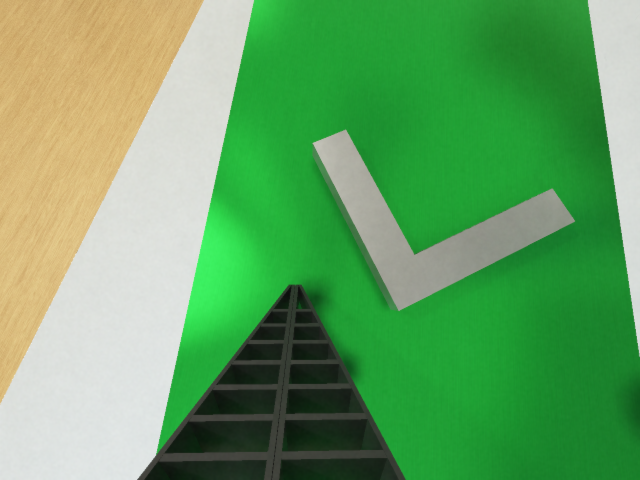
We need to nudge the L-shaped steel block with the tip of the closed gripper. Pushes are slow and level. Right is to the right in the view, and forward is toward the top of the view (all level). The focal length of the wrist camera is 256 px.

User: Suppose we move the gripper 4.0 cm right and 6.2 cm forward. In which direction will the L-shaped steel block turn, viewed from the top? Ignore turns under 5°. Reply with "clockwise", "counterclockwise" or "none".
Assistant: clockwise

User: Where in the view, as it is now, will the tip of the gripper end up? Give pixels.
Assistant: (361, 192)

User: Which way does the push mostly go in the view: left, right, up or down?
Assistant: up

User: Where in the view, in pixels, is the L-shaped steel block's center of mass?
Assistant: (423, 228)
